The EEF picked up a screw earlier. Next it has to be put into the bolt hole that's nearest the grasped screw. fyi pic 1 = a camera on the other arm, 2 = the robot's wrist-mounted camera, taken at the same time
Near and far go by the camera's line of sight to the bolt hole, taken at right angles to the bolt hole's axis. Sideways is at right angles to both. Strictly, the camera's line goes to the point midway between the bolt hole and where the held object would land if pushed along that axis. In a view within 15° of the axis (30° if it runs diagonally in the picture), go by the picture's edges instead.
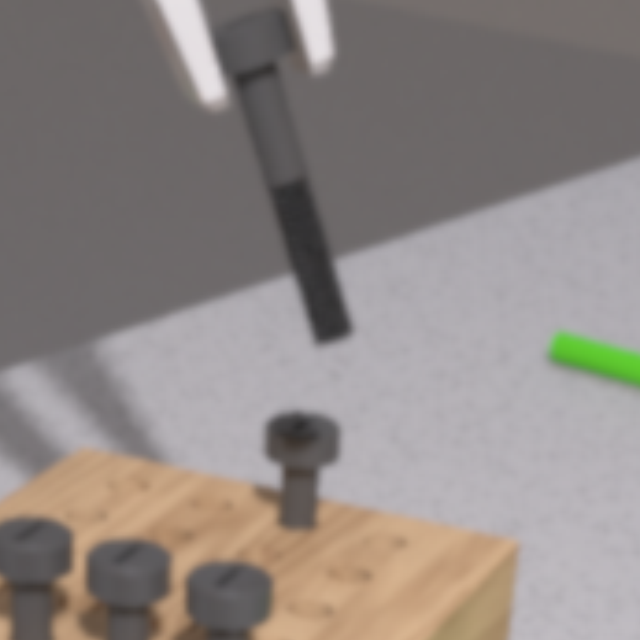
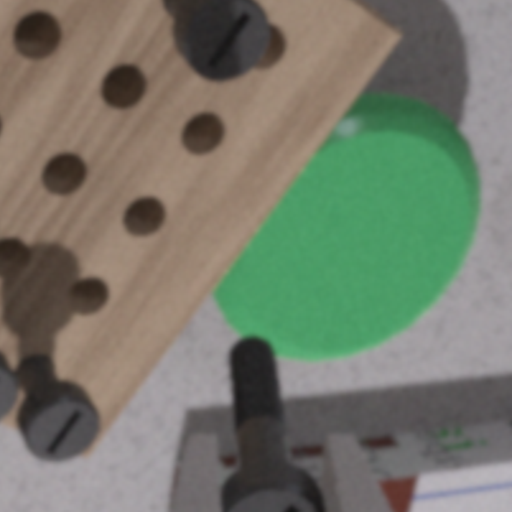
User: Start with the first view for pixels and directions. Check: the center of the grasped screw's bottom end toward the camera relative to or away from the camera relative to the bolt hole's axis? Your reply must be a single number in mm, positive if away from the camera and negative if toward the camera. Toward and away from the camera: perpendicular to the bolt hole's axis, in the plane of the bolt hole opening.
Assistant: 1

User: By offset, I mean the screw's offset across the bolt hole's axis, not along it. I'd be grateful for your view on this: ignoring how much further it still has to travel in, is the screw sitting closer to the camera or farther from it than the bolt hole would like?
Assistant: farther

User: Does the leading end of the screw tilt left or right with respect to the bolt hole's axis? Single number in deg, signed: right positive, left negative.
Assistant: 20.5

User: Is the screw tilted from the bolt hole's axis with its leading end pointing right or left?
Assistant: right

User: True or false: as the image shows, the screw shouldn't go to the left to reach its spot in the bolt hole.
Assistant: False

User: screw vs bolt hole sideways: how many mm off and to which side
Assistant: 1 mm, right

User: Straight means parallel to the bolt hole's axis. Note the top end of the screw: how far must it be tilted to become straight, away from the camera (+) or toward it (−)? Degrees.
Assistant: -3.0°
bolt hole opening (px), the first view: x=310, y=609
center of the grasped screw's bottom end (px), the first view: x=334, y=337
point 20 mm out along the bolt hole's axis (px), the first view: x=319, y=473
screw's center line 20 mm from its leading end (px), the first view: x=289, y=186
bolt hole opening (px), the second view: x=144, y=216
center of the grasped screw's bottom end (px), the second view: x=251, y=355
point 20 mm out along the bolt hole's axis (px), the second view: x=192, y=287
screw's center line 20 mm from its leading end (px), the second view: x=260, y=434
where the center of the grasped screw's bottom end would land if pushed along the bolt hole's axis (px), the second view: x=151, y=211
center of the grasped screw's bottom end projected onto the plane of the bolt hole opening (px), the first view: x=317, y=607
